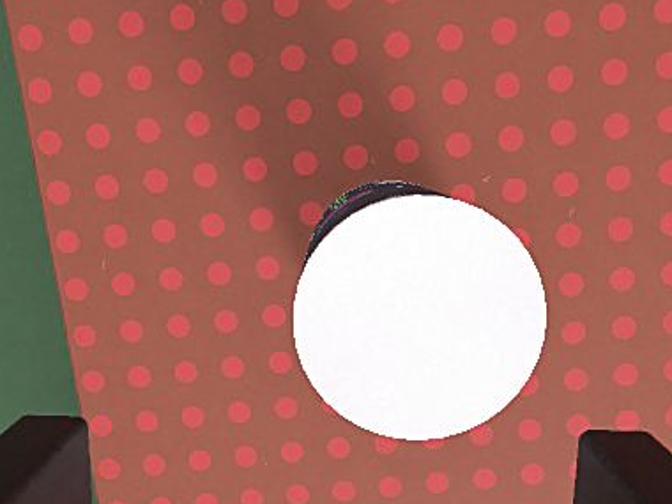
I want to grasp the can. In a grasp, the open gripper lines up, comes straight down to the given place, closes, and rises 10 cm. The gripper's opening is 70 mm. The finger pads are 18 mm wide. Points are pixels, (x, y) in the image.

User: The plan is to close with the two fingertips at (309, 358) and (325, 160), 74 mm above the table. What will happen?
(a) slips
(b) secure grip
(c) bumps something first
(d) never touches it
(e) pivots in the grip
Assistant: c
